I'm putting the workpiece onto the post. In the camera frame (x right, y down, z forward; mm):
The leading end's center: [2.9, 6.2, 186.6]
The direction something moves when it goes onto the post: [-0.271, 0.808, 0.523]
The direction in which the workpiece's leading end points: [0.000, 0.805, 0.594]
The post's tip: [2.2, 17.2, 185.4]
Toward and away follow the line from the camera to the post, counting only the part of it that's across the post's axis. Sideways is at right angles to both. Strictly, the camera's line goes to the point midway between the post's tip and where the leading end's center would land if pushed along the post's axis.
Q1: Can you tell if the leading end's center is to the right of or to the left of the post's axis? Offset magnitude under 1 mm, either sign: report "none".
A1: left

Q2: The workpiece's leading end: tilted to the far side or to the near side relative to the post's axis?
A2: far side

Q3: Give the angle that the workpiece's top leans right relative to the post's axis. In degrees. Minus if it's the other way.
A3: -15

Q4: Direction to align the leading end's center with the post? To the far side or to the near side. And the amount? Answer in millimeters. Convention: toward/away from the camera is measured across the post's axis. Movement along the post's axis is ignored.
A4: near side, 6.5 mm
